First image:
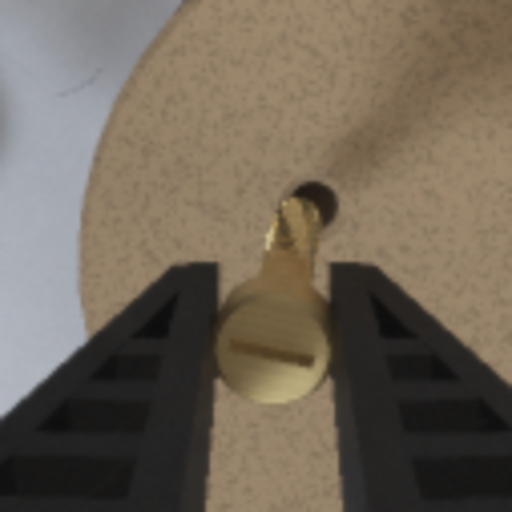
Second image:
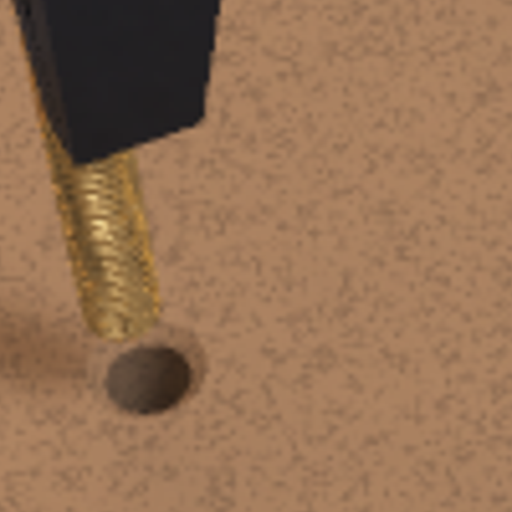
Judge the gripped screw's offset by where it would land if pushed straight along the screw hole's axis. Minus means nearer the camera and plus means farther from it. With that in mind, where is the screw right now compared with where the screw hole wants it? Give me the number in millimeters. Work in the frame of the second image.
-2.7 mm
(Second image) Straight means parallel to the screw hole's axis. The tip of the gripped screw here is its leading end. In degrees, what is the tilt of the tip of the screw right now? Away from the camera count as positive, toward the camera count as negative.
+3.9°
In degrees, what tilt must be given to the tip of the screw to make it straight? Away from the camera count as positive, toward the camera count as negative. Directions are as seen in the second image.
-3.9°
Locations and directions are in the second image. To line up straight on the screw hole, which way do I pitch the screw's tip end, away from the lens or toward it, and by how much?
Toward the lens, 3.9°
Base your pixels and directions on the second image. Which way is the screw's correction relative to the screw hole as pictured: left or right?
Right
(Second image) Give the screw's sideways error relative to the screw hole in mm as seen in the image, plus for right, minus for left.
-0.8 mm
